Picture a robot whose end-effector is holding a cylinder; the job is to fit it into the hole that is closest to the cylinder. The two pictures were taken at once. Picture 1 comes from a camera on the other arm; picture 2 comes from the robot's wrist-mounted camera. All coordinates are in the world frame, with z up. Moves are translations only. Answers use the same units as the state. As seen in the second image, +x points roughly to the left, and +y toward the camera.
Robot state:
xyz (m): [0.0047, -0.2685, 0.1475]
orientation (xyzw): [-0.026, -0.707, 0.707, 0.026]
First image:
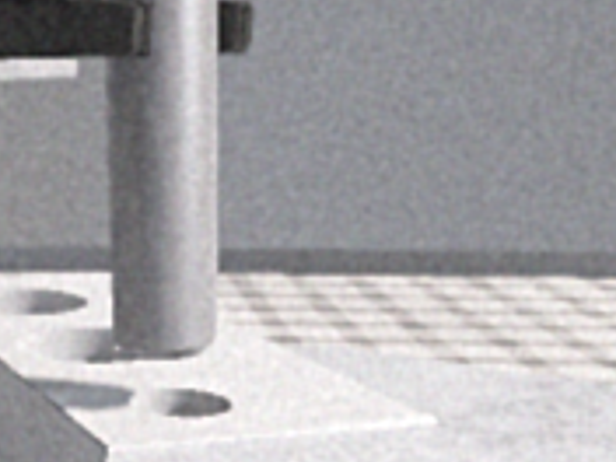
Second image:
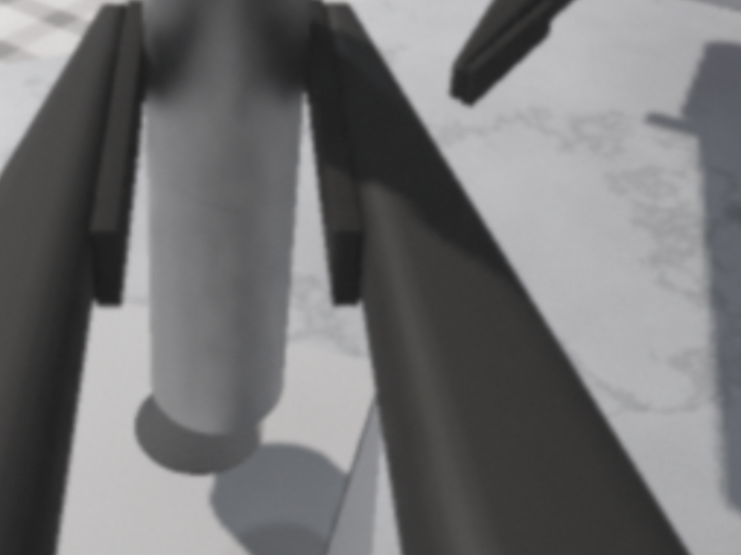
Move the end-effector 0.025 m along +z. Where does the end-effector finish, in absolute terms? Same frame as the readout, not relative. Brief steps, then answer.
Now at [0.0047, -0.2685, 0.1475]
Move by [0.0000, 0.0000, 0.0250]
x: 0.0047 + 0.0000 = 0.0047
y: -0.2685 + 0.0000 = -0.2685
z: 0.1475 + 0.0250 = 0.1725
So: [0.0047, -0.2685, 0.1725]
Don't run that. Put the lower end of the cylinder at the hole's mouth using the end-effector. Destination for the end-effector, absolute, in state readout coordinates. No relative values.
[0.0068, -0.2709, 0.1394]
